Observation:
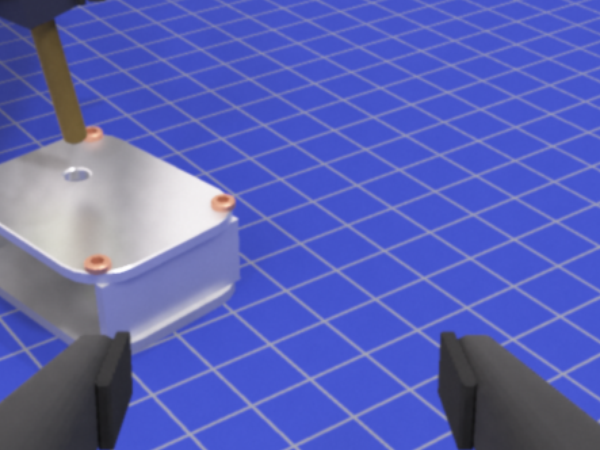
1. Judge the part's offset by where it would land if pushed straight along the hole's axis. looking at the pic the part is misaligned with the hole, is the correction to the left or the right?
to the left

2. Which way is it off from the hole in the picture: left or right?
Right

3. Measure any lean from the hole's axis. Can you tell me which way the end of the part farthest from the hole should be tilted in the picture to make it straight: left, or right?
Right

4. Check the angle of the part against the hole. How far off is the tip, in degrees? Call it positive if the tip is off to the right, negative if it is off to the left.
+8°

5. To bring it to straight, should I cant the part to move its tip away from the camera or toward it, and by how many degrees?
Tip toward the camera, 3°

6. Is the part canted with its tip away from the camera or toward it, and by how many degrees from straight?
Tip away from the camera, 3°

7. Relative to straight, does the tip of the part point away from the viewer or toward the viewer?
away
